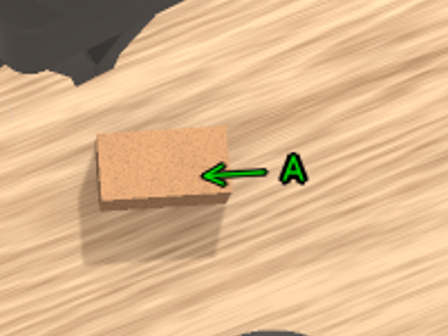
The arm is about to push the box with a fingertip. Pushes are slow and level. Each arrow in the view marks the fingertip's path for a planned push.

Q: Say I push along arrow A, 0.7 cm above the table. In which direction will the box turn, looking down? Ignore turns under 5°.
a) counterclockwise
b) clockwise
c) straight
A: c
